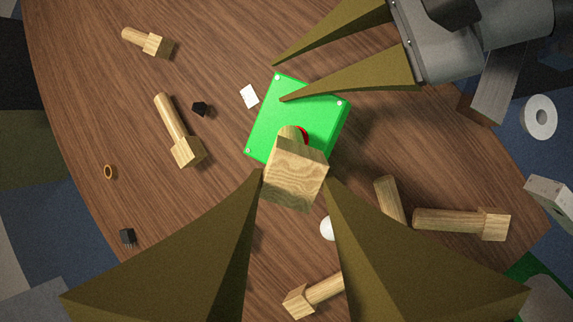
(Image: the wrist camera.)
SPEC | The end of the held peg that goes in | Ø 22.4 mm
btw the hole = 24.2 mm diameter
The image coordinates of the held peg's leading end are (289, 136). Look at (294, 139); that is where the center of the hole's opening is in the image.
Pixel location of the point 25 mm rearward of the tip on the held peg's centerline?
(290, 143)

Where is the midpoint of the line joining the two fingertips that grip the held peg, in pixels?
(290, 171)

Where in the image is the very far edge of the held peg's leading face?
(279, 138)

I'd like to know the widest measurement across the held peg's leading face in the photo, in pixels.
21

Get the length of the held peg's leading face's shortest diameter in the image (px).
20

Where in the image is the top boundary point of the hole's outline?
(293, 127)

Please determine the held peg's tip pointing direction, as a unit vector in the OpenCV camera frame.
[0.00, -0.30, 0.95]

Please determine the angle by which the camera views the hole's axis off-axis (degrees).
16.7

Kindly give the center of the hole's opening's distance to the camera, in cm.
26.0 cm

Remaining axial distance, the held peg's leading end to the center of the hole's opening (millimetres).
Hard to tell from this far: probably 2 to 29 mm. A closer look would help.

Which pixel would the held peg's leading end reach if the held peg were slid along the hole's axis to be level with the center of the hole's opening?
(294, 136)

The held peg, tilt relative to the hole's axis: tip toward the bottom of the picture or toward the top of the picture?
up

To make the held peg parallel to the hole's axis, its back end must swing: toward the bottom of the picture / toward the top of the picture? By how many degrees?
12.8 degrees up

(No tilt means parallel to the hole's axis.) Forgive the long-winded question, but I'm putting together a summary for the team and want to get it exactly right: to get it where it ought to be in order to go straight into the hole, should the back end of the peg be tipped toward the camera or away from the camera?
Away
